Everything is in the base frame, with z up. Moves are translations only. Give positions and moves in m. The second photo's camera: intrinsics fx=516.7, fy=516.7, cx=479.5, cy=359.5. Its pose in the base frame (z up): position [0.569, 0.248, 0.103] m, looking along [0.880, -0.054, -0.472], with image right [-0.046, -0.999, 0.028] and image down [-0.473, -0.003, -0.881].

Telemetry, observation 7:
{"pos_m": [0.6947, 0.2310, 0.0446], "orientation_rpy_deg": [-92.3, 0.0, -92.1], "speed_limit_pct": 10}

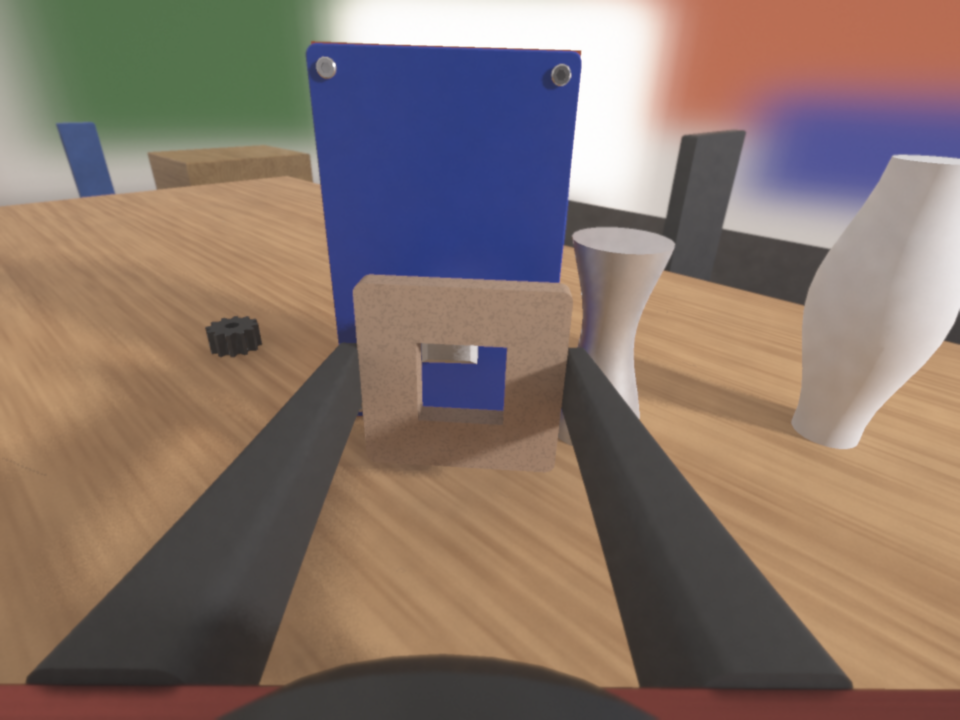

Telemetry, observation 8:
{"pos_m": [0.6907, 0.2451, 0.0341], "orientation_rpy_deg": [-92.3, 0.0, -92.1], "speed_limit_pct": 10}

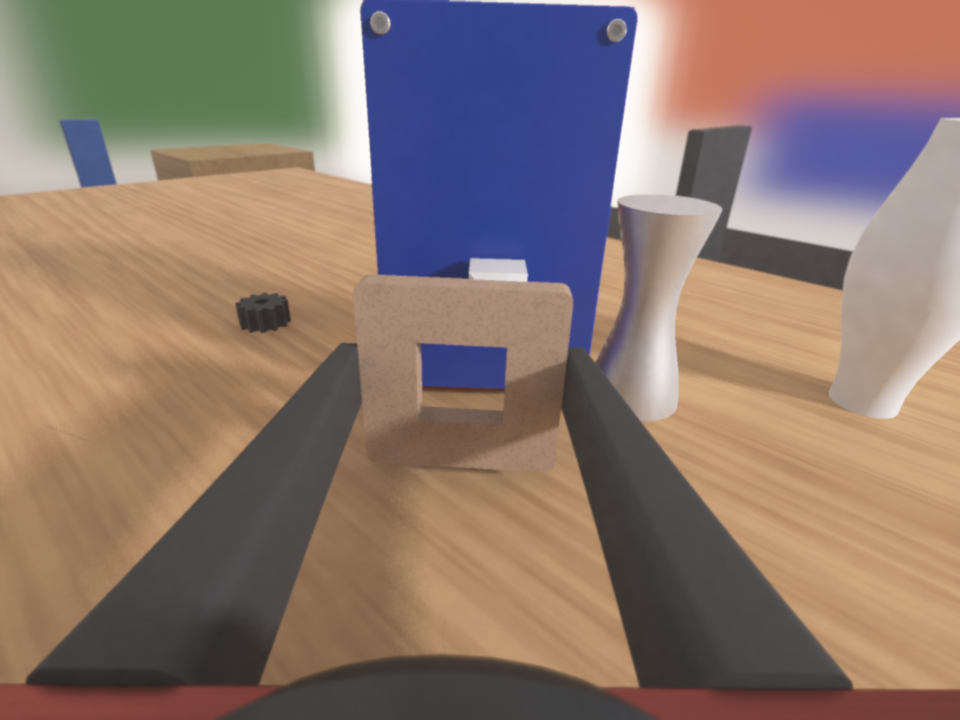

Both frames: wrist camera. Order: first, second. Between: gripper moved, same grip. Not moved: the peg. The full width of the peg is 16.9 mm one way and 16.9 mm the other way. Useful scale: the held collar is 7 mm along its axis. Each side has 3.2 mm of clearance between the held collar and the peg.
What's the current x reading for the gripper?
0.6907
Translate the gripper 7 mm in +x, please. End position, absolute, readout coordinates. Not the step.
[0.6977, 0.2451, 0.0341]
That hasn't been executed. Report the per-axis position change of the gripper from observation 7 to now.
[-0.0040, 0.0141, -0.0105]
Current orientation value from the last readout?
[-92.3, 0.0, -92.1]
